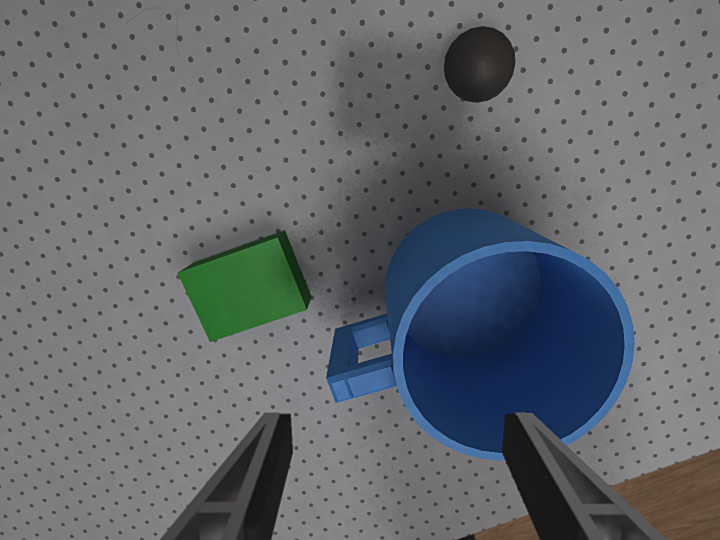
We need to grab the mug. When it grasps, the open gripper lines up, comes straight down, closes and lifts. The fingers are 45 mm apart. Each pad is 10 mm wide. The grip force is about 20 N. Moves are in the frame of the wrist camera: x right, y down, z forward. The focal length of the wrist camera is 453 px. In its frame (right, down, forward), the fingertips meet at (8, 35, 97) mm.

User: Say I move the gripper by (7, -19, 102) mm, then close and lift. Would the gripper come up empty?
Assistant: No.

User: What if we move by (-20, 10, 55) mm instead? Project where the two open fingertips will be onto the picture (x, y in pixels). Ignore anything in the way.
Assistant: (257, 402) and (391, 402)

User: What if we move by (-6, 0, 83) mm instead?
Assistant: (309, 358) and (423, 358)

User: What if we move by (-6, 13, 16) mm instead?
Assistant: (279, 462) and (459, 463)
